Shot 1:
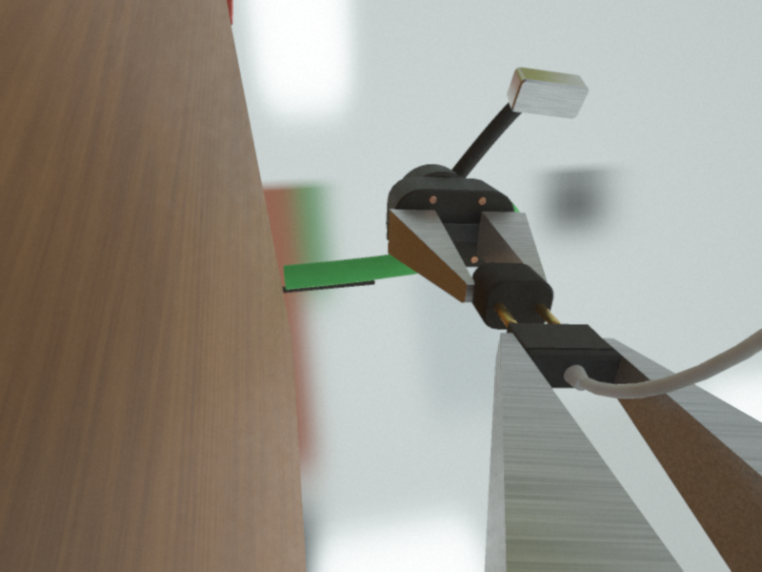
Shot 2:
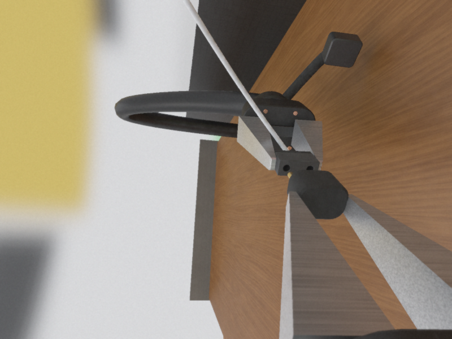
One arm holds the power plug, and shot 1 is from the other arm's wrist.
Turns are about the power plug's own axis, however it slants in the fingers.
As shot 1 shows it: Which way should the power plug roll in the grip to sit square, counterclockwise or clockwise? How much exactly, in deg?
Counterclockwise, 1°
